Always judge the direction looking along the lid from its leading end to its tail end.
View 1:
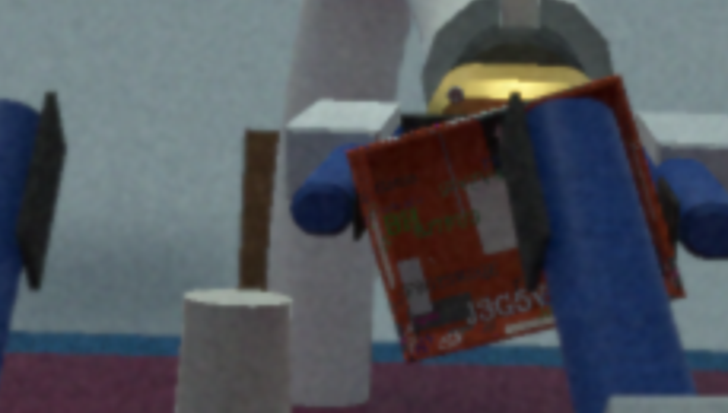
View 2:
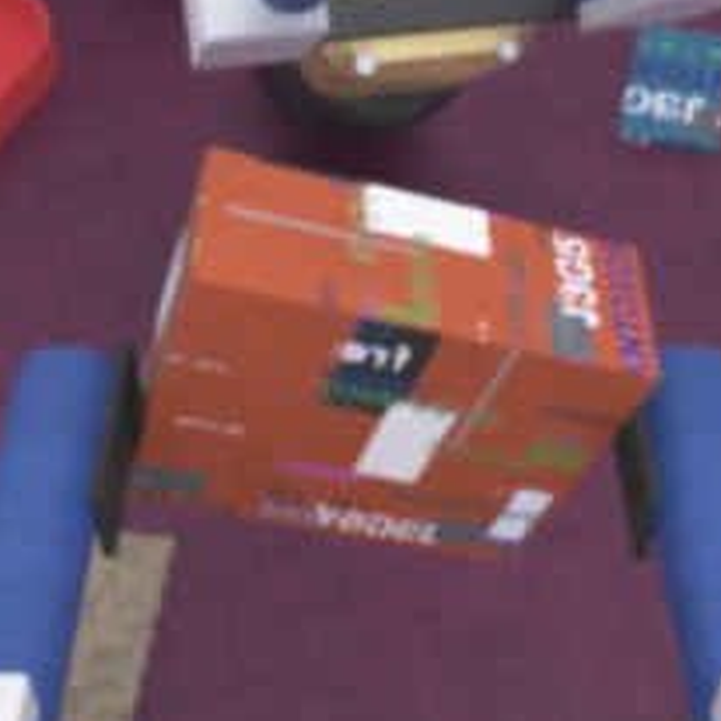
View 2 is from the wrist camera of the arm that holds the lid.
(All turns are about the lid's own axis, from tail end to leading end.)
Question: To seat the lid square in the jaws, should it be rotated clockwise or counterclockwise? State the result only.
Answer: Clockwise
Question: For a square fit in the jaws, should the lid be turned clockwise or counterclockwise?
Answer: Clockwise
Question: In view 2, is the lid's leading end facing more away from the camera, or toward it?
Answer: Away
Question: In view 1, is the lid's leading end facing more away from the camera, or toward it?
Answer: Toward
